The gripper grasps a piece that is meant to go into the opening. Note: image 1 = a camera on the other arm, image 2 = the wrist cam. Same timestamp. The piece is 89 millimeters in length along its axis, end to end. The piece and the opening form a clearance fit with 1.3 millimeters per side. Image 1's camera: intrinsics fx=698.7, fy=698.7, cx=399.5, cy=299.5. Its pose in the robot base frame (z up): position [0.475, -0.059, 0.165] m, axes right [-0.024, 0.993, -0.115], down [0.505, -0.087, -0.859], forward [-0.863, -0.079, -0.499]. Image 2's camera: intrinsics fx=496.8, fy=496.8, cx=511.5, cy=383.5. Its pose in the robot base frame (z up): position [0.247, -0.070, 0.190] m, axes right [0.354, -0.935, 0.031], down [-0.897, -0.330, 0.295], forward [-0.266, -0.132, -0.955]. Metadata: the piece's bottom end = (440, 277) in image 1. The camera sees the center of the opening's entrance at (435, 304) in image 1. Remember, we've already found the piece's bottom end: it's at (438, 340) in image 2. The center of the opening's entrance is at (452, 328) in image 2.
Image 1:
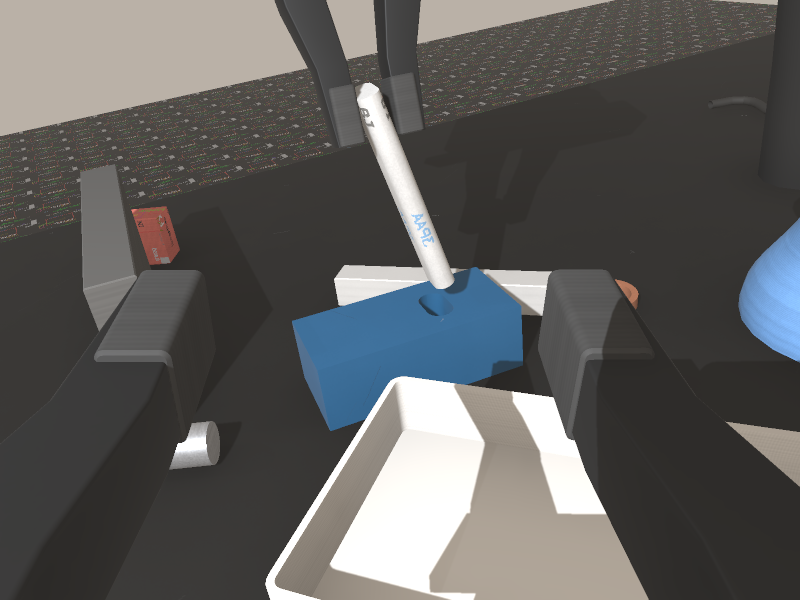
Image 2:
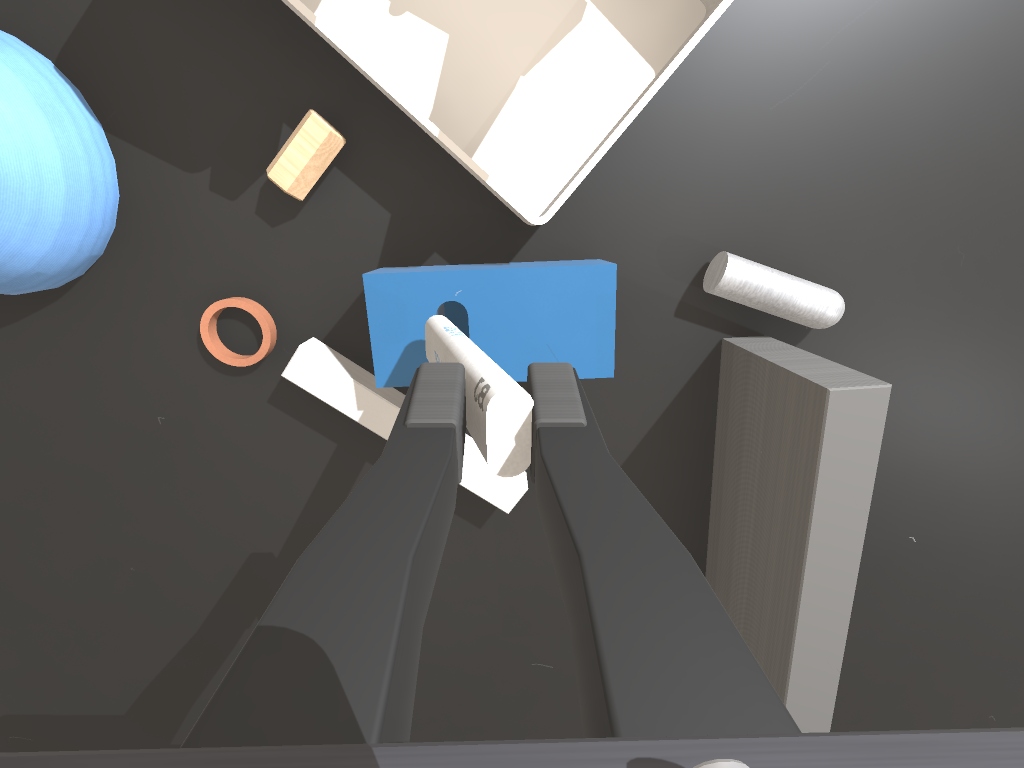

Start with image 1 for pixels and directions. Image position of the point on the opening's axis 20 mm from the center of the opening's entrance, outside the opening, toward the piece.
(431, 264)
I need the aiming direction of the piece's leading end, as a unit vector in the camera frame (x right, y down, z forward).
[0.35, 0.76, 0.55]
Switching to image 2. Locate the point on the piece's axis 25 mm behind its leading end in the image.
(451, 356)
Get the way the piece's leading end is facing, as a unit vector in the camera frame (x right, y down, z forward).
[-0.29, -0.28, 0.92]
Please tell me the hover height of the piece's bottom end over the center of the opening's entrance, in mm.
11.2
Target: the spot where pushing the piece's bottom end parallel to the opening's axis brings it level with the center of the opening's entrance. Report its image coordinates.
(441, 334)
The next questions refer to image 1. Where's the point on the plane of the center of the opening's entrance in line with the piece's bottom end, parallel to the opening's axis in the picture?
(442, 299)
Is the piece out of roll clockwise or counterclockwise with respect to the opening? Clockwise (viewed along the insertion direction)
clockwise
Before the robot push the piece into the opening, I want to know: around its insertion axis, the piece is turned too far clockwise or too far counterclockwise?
Too far clockwise
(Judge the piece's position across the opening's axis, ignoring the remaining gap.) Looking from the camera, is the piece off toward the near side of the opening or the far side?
Far side
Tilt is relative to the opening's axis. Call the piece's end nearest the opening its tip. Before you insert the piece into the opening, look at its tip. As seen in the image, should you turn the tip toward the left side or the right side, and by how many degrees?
The left side, 14 degrees
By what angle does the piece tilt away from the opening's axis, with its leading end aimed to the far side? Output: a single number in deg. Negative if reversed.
5
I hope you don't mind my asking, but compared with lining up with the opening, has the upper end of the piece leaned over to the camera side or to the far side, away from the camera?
Camera side
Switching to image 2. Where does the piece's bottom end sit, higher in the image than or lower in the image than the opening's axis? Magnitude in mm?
2.1 mm lower
